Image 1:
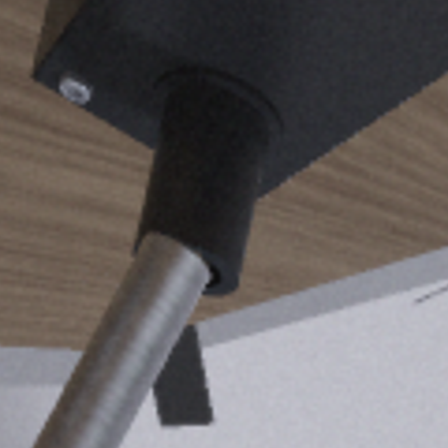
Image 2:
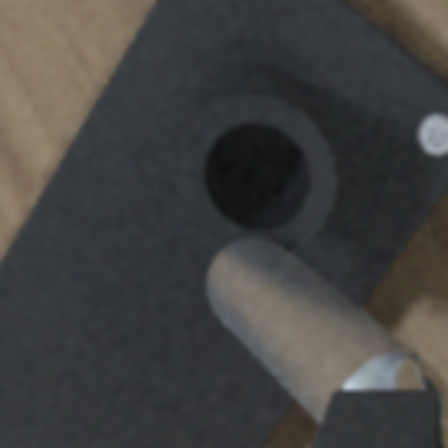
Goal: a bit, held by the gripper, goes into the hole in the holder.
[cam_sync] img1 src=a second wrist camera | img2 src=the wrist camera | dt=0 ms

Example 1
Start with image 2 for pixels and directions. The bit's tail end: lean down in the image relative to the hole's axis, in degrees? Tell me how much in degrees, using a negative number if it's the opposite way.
-1
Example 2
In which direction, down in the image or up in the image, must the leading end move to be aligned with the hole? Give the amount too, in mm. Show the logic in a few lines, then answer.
Leading end at (251,282), hole at (257,178)
Gap along the axis ≈ 2.5 mm
Pushed straight in, it lands at (250,276)
Its miss has a component of 97.6 px down in the image
Scale that way ≈ 9.42 px/mm
Offset = 97.6 / 9.42 = 10.4 mm
So: up, 10.4 mm
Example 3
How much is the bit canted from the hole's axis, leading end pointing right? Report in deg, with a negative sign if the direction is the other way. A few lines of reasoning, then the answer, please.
Leading end at (251,282)
30 mm back along its center line: (347,370)
If it were straight, that would be at (254,384)
The difference has a component of 93.8 px right
At about 11.41 px/mm, that's 93.8 / 11.41 = 8.2 mm
Its tail end leans asin(8.2 / 30) = 16° that way, so its leading end points left
So: -16
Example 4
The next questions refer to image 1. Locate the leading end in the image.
(181,251)
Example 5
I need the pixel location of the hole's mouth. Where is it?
(186,269)
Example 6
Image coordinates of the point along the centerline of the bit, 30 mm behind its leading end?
(83,434)
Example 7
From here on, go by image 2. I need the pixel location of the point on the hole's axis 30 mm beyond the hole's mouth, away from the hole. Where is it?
(263,257)
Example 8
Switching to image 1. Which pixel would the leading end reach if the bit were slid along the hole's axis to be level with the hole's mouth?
(184,234)
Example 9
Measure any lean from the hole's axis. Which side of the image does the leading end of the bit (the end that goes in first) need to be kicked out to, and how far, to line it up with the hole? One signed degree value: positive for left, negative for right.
15°
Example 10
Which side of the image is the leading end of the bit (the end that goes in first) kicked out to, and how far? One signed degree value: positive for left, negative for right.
-15°
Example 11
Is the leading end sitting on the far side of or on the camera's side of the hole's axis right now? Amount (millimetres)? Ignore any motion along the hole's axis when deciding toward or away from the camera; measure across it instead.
camera's side, 10.5 mm
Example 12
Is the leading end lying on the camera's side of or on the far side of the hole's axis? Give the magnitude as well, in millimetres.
camera's side, 10.5 mm
